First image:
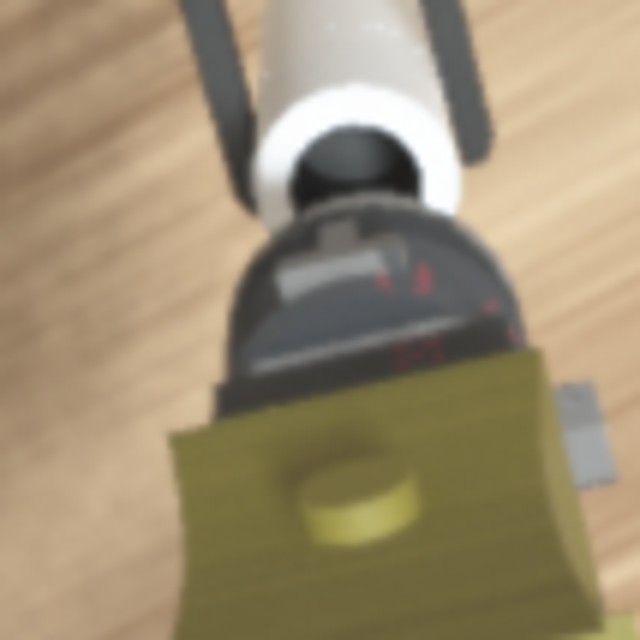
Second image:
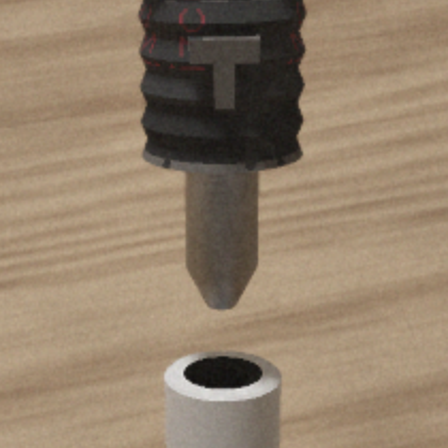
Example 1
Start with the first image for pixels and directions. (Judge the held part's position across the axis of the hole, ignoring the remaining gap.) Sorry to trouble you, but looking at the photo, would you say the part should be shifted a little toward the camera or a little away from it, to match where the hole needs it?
toward
